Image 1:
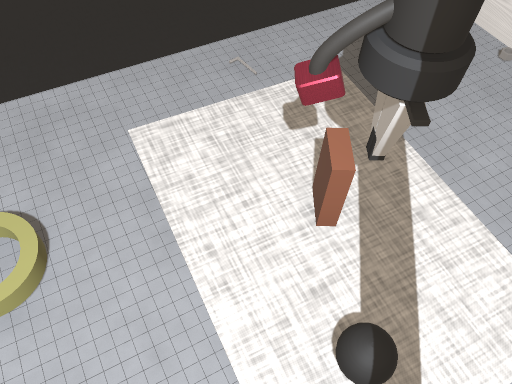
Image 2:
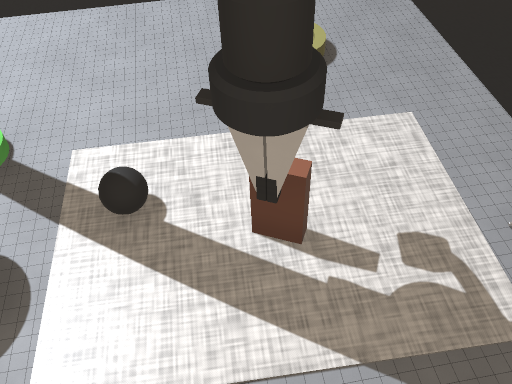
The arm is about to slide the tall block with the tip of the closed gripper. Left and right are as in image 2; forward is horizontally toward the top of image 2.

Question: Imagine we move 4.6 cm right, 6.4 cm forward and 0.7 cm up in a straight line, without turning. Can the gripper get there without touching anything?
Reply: No
